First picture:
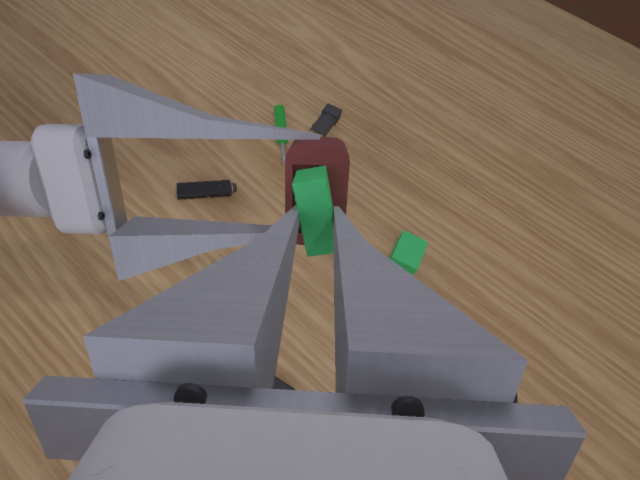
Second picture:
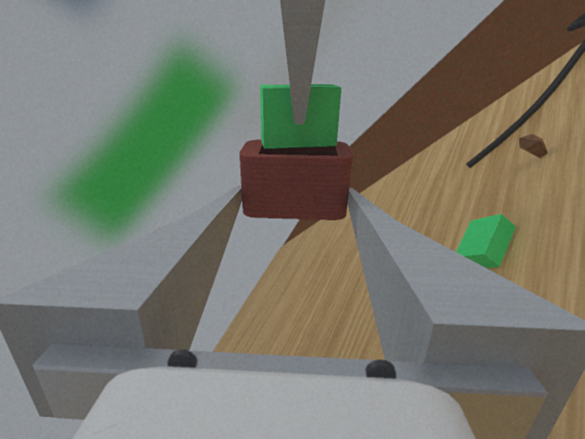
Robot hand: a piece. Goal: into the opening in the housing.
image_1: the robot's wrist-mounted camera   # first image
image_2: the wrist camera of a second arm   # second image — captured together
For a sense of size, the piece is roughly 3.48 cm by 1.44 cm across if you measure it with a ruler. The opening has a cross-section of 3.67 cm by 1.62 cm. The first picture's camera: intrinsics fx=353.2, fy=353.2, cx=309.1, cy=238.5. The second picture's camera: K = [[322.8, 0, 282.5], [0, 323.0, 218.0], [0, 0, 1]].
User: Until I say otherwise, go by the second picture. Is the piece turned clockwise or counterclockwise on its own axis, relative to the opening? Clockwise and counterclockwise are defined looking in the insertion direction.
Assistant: Counterclockwise
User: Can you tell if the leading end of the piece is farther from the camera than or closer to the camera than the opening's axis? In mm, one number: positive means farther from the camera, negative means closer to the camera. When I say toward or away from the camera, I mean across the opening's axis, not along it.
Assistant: 4.9
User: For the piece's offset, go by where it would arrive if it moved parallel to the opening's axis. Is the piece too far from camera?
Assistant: Yes
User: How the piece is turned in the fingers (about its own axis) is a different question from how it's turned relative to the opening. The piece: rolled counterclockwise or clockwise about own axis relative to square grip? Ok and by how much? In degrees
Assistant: 12° counterclockwise
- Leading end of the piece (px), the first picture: [317, 201]
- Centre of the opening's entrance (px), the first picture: [308, 200]
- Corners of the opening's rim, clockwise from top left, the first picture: [292, 164], [325, 165], [322, 234], [292, 232]
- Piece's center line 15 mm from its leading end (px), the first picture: [316, 211]
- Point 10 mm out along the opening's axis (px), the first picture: [307, 206]
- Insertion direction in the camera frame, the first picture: [0.05, -0.40, 0.91]
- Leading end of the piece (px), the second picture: [298, 143]
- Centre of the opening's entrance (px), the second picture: [298, 150]
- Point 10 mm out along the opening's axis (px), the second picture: [298, 129]
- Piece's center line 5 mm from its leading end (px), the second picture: [298, 133]
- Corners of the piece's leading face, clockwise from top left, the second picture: [261, 141], [328, 139], [336, 146], [264, 149]
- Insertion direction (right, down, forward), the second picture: [0.00, 0.89, 0.46]
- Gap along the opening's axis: 1.8 mm
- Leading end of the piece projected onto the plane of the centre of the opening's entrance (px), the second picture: [298, 147]
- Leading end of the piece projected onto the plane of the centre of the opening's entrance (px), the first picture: [317, 200]
